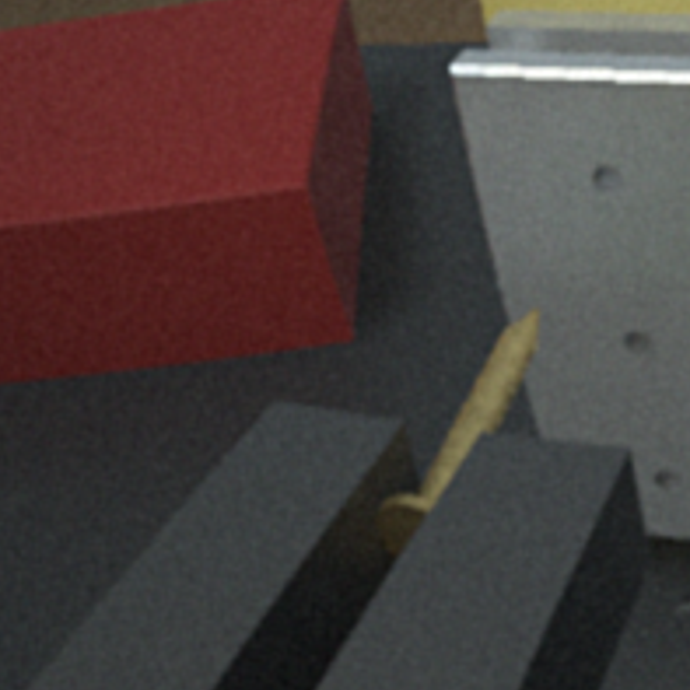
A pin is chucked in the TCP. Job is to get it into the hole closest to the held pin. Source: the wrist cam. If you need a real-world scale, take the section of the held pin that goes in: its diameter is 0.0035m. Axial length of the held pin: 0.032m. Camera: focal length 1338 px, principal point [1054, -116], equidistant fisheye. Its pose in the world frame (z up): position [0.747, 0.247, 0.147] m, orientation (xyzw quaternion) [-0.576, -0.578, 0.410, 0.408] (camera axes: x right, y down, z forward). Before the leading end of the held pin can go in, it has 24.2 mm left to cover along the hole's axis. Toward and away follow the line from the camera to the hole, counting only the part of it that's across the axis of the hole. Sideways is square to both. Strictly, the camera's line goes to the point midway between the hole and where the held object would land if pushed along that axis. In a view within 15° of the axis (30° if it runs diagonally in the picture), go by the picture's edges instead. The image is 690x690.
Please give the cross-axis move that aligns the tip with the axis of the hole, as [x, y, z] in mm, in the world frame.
[0.0, 0.0, 0.0]
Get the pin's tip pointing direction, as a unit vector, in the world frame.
[-1.00, -0.03, -0.04]
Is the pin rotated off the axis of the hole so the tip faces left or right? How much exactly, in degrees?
0 degrees
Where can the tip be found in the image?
[536, 310]
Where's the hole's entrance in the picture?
[607, 180]
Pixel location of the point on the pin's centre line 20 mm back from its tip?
[468, 442]
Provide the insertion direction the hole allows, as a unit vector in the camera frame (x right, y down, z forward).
[0.00, -0.33, 0.94]
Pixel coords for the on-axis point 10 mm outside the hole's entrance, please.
[580, 230]
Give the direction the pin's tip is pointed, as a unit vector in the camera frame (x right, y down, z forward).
[-0.02, -0.30, 0.95]
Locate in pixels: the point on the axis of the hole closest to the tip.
[536, 310]
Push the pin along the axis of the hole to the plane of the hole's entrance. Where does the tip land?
[607, 180]
